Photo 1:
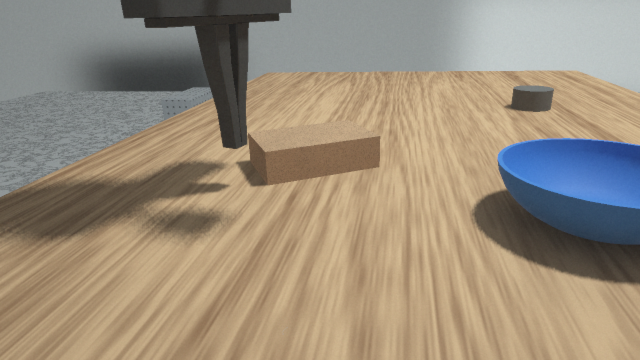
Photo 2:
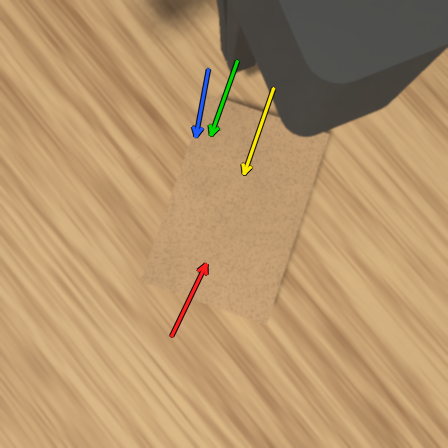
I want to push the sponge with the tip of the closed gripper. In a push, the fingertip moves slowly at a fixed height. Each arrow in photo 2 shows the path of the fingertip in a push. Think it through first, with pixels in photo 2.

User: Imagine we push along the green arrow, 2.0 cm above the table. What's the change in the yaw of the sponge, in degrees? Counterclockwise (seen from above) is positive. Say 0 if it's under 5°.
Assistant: Center of mass: (235, 210)
Path: (237, 61) to (211, 134)
Looking along the push, its line passes 2.6 cm right of the center of mass.
Pushing on the right turns it counterclockwise.
Answer: 11
